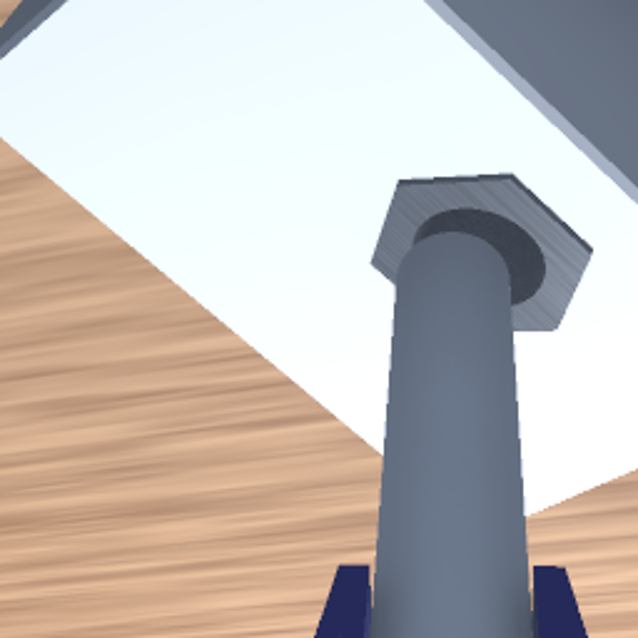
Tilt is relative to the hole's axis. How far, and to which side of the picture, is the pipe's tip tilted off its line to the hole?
8° to the left
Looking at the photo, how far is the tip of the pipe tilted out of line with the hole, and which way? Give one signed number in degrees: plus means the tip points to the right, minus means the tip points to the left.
-8°
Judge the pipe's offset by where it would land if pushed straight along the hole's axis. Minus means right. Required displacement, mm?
-2.4 mm
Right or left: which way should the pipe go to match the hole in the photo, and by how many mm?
Right, 2.4 mm
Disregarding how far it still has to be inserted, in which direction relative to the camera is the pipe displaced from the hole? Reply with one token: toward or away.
toward
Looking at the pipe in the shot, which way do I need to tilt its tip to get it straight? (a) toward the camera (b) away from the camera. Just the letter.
a
